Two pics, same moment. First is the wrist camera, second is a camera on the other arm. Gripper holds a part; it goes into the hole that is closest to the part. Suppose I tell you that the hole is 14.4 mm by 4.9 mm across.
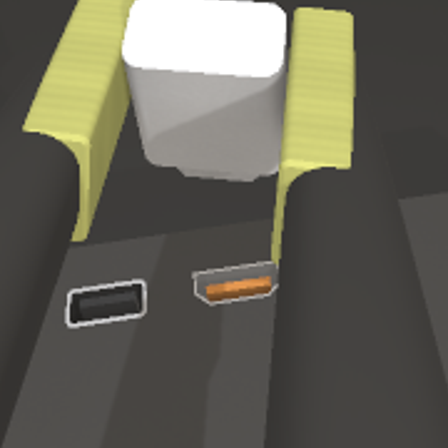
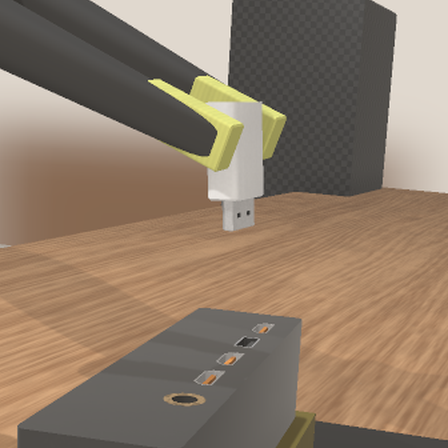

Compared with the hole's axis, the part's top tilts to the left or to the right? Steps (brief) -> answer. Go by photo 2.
Tip at [237, 228]
30 mm back along its center line: [234, 126]
If it were straight, that would be at [243, 126]
The difference has a component of 8.5 px to the left
At about 3.43 px/mm, that's 8.5 / 3.43 = 2.5 mm
Its top leans asin(2.5 / 30) = 5° that way, so its tip points to the right
Answer: left
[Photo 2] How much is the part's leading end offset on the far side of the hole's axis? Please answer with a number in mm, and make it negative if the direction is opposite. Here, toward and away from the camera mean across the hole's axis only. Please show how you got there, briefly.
Photo 2: tip at [237, 228], hole at [229, 358]
Photo 1: tip at [220, 164], hole at [237, 283]
Let g be the gap along the axis, d the offset away from photo 2's camera, and s the offset to the right in photo 2
s ≈ 0.0 mm
In photo 2 it looks 38.8 mm out along the axis: 0.97 g + 0.26 d = 38.8
In photo 1 it looks 0.0 mm across the axis (right is positive): -0.98 d - 0.19 s = 0.0
Solving: g = 40.0 mm, d = 0.0 mm
Answer: 0.0
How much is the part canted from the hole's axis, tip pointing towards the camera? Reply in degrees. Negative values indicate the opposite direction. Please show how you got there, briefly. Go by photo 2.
If it were straight, the part would be seen about 83° from end-on
It's seen about 83° from end-on
Its top leans 83 - 83 = 0°
Answer: 0
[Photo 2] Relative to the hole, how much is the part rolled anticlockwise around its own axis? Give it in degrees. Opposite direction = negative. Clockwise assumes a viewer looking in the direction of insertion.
-13
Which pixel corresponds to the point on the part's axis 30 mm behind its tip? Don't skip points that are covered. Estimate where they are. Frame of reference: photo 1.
[208, 62]
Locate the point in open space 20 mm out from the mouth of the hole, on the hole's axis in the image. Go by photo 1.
[229, 228]
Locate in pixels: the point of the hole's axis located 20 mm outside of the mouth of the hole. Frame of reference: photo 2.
[233, 294]
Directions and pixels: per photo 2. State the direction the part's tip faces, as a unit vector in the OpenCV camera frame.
[0.02, 0.98, 0.19]
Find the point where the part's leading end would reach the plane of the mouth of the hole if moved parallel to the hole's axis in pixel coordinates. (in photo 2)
[229, 358]
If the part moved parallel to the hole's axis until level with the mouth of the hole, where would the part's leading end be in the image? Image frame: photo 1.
[237, 283]
